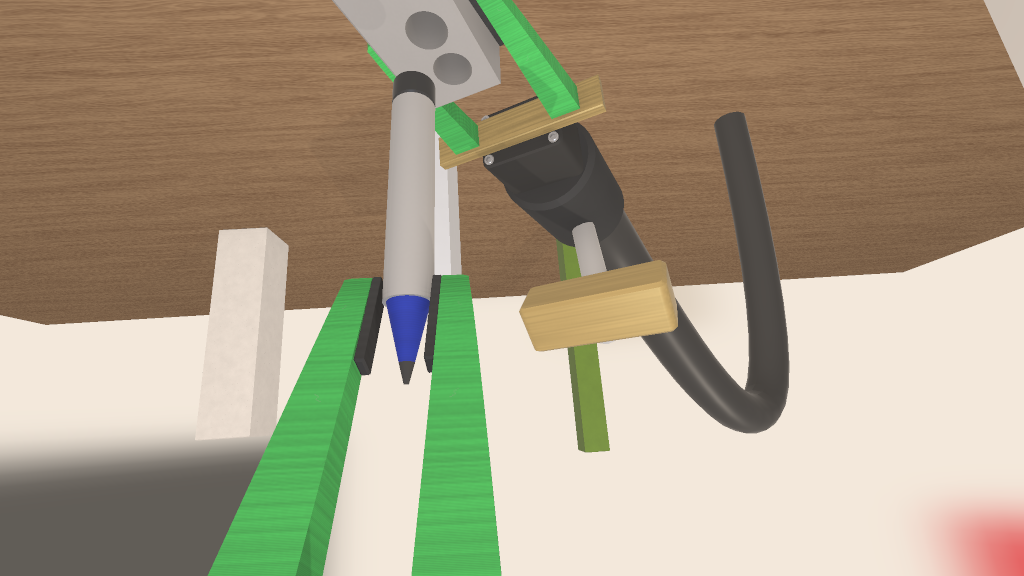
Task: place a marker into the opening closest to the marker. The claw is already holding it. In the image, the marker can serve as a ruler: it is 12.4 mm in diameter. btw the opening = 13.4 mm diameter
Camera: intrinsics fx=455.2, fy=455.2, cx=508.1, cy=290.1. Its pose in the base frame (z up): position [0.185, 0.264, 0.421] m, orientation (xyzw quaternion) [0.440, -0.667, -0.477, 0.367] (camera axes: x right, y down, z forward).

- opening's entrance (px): (426, 31)
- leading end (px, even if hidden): (414, 85)
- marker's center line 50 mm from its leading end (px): (410, 232)
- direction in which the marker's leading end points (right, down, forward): [-0.06, -0.93, 0.37]
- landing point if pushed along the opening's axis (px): (417, 34)
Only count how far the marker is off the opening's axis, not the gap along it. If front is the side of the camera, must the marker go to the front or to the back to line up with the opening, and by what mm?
To the front, 2 mm.
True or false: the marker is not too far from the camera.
False
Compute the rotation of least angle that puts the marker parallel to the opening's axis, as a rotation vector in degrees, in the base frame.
[-1, 1, 0]
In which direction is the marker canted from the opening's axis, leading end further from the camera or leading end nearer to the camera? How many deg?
0°
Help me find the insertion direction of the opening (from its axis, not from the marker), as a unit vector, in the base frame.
[-0.11, 0.01, -0.99]
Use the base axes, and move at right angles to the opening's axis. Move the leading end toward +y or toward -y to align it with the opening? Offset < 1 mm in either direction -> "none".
-y
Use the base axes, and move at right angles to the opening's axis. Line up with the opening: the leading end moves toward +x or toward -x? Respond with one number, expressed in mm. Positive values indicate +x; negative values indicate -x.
0
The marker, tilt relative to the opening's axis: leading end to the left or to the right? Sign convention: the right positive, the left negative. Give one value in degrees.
-1
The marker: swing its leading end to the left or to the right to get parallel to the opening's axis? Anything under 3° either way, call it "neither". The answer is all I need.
neither
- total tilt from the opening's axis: 1°
